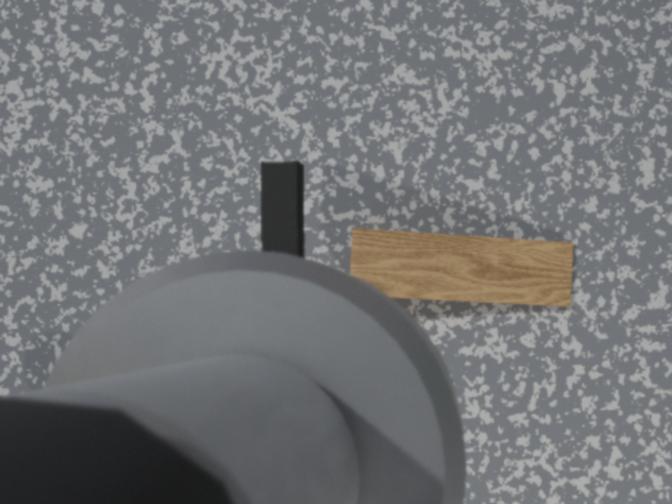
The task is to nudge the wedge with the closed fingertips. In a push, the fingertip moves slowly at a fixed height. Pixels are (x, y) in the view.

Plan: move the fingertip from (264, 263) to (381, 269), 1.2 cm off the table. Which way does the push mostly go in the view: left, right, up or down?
right

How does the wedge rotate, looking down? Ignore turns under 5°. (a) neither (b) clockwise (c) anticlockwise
a
